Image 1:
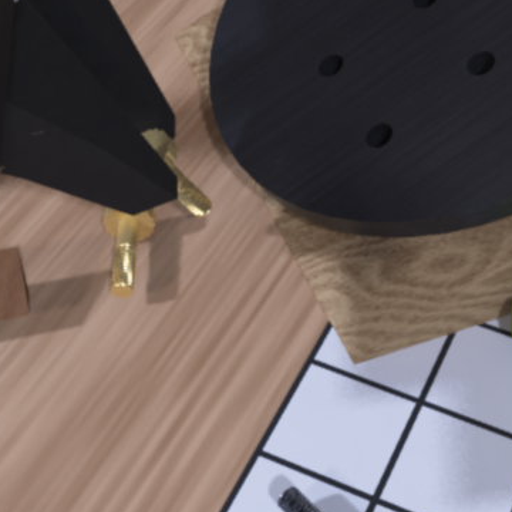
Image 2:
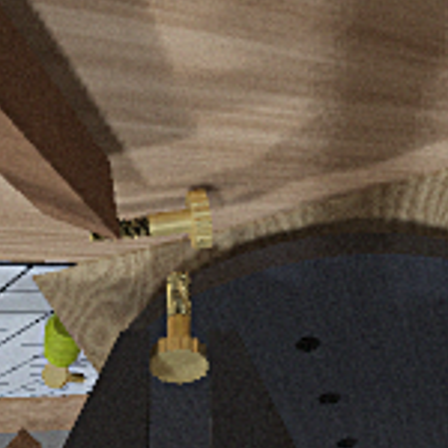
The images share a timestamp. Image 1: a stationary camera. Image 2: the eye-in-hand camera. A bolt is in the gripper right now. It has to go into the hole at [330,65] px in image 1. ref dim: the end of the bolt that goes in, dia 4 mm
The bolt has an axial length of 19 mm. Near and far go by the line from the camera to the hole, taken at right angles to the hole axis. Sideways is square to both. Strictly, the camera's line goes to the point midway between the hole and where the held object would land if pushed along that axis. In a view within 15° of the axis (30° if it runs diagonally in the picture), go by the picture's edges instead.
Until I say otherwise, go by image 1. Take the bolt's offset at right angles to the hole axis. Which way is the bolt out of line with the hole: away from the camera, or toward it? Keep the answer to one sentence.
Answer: It is out of line toward the camera.
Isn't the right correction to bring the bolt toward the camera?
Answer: No
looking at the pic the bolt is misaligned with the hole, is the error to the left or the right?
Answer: to the left
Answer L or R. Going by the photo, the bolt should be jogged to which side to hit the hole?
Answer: R
